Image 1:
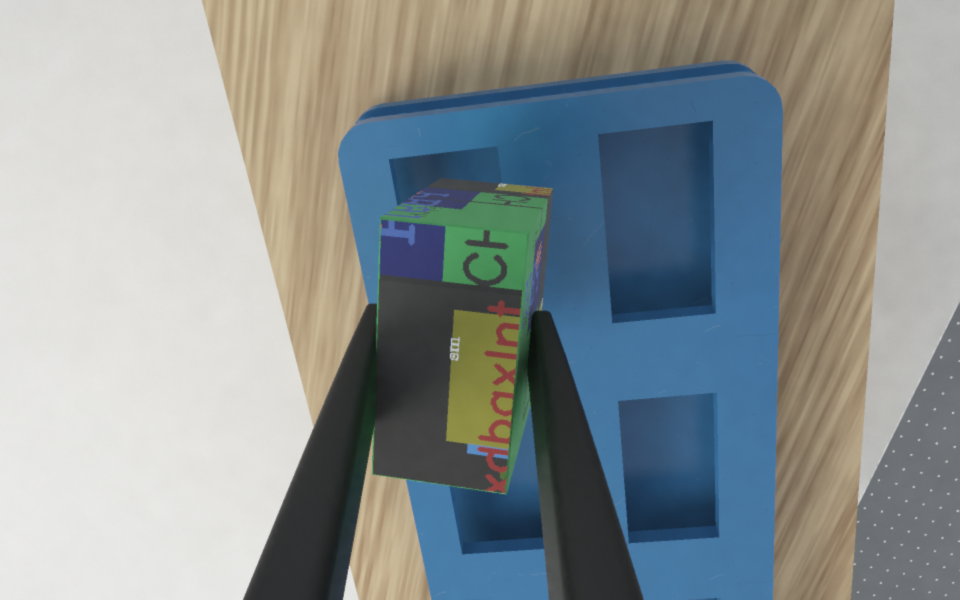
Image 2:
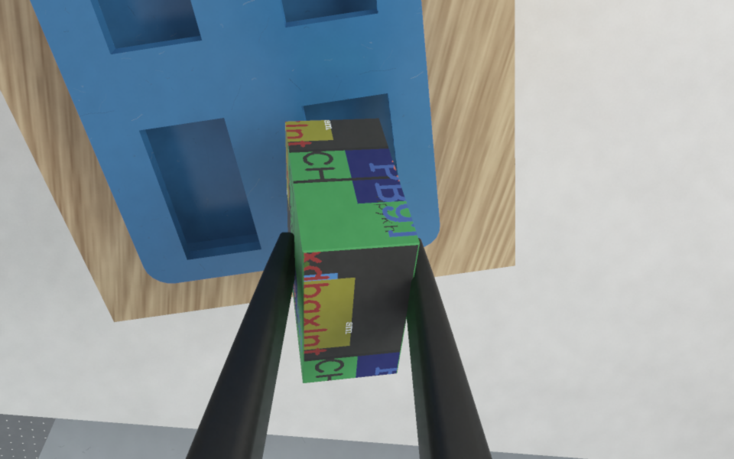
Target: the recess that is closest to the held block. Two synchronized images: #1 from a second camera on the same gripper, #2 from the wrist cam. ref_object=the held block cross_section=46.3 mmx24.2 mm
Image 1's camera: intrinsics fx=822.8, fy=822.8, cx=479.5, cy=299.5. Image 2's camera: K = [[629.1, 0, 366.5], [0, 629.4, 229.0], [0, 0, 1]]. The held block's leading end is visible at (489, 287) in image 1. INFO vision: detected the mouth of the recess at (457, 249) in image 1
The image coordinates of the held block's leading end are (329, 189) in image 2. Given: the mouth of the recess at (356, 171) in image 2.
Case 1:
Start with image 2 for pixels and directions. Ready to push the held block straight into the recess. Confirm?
Not yet. Tilt the held block's rear end 6.2° left and 9.2° toward the camera, pivoting on its leading end. Turn it 10.6° counterclockwise, as seen from its rear end. Shift the held block 8.0 mm right and 3.0 mm away from the camera. Then push it straight in.
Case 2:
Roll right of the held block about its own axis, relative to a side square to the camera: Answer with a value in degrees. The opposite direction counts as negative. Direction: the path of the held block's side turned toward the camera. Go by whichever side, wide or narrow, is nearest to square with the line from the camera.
10.2
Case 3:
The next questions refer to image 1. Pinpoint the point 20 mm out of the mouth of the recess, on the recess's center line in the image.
(450, 284)
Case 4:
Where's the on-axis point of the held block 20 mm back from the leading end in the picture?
(473, 313)
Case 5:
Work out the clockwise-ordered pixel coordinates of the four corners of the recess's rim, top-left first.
(388, 159), (497, 146), (521, 331), (422, 341)
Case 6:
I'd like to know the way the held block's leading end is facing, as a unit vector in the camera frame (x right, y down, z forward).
[0.16, -0.28, 0.95]
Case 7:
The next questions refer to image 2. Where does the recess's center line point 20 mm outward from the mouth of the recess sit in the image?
(359, 206)
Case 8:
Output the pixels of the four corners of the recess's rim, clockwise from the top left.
(301, 106), (388, 93), (404, 228), (329, 239)
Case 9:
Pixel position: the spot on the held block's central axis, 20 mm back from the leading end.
(339, 238)
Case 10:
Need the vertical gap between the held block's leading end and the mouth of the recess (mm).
15.0
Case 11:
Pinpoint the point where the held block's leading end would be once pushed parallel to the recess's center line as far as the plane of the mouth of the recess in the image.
(329, 164)
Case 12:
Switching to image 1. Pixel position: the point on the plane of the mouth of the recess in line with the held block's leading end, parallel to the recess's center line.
(491, 261)
